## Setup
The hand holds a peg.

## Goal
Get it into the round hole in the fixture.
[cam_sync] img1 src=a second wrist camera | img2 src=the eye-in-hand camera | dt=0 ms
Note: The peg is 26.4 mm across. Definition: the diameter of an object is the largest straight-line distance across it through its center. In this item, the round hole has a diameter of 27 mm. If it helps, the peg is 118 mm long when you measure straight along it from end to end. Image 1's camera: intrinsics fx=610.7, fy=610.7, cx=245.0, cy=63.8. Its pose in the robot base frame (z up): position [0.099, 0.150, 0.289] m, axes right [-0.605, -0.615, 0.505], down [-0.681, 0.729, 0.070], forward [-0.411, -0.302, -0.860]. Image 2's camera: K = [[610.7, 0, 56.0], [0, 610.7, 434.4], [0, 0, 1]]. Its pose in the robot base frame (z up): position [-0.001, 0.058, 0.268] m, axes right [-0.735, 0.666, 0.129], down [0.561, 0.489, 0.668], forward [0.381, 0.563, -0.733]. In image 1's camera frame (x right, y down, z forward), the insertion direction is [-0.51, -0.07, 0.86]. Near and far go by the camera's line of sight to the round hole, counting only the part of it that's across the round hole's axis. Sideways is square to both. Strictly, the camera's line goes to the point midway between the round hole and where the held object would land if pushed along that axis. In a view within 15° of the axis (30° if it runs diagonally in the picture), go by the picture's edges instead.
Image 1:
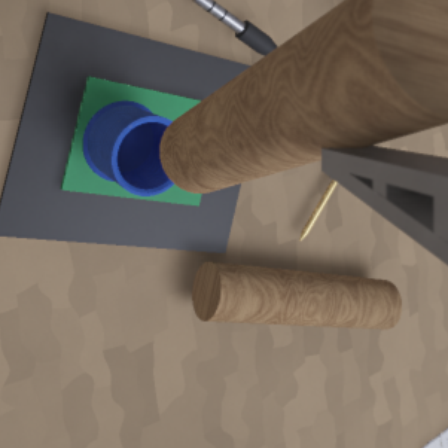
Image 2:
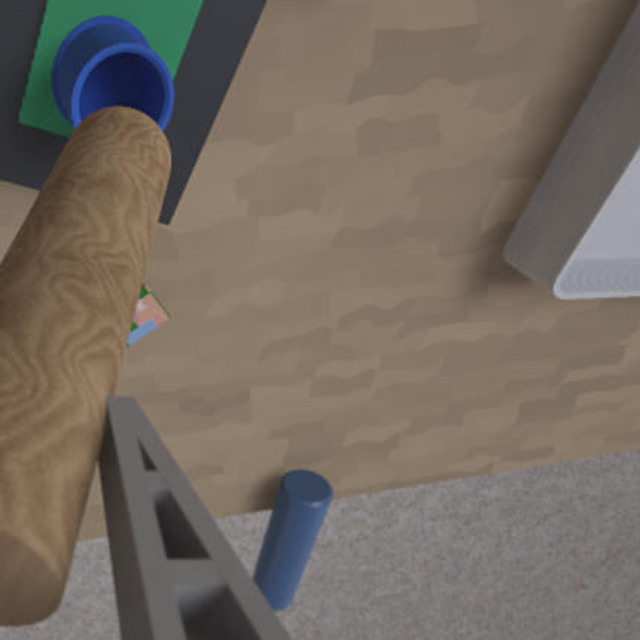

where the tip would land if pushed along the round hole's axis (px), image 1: (146, 128)

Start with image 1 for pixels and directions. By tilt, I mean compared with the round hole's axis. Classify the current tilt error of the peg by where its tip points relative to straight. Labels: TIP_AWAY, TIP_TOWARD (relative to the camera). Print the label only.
TIP_AWAY

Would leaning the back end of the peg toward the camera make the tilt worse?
Yes
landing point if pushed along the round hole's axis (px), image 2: (86, 110)
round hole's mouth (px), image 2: (122, 104)
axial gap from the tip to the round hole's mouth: 47.2 mm
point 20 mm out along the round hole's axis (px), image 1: (171, 167)
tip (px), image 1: (199, 152)

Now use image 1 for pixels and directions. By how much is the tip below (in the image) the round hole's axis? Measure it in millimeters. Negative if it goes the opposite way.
-8.7

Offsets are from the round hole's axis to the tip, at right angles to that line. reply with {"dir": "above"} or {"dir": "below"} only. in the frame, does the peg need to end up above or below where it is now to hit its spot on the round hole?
{"dir": "below"}
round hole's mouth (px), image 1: (151, 156)

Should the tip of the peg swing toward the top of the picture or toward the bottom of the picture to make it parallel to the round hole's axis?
up

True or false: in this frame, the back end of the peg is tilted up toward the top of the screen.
True
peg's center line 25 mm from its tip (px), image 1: (227, 138)
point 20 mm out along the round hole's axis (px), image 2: (137, 123)
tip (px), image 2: (117, 163)

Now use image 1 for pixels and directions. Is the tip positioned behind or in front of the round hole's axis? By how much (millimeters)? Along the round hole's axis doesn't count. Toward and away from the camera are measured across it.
7.3 mm in front
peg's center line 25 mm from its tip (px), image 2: (99, 210)

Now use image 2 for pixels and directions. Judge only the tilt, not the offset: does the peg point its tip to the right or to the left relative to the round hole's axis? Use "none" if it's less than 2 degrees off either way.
right

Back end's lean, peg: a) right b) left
b
